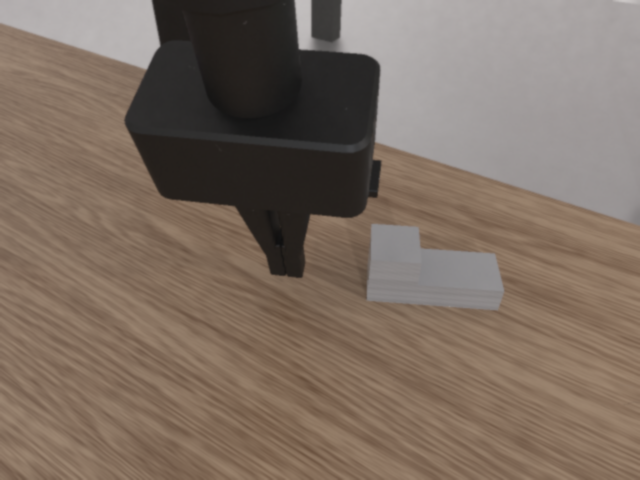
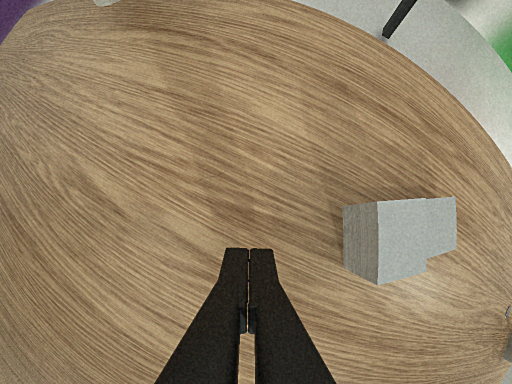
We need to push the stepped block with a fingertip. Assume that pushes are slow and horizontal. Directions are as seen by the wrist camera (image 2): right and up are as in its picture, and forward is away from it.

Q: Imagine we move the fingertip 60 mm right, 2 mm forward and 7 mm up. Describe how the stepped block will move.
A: It slides along with almost no turn.

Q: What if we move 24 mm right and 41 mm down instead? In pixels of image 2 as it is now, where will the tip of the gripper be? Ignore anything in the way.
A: (293, 328)

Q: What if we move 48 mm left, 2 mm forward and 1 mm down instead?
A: (157, 256)
